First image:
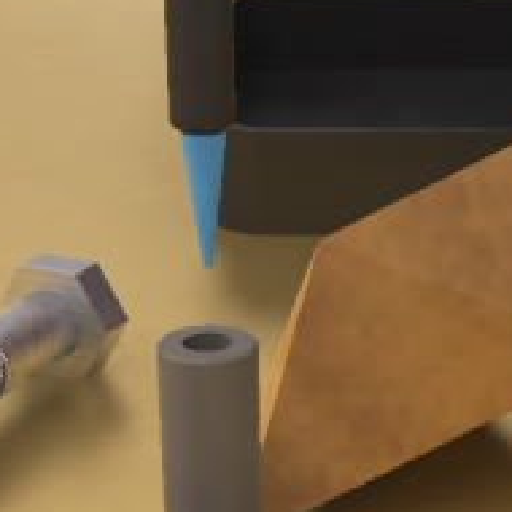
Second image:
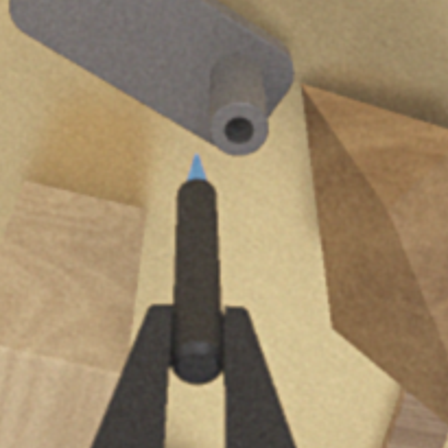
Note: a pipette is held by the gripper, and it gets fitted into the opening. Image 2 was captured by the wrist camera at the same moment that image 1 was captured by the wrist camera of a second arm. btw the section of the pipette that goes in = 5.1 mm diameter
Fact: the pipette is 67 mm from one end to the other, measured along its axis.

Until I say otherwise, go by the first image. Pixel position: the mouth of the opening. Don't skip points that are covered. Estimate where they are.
(207, 342)
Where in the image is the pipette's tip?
(207, 266)
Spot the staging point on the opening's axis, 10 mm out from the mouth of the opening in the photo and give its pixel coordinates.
(204, 264)
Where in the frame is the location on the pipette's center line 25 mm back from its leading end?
(200, 48)
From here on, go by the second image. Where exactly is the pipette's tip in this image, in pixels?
(196, 156)
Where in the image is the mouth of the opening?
(239, 130)
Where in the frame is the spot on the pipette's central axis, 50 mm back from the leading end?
(197, 299)
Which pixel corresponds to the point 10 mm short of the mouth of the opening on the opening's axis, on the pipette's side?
(240, 150)
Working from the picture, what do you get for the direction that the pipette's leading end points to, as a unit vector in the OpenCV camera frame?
[0.02, -0.45, 0.89]
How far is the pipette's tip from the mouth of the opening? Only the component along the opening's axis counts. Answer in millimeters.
12.7 mm
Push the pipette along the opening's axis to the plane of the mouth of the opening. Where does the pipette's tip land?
(197, 130)
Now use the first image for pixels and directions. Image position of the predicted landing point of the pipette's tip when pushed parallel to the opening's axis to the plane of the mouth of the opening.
(211, 369)
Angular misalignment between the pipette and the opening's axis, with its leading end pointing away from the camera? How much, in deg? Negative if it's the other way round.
-1
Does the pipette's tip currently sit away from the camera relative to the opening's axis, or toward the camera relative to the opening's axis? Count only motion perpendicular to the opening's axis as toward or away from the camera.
toward
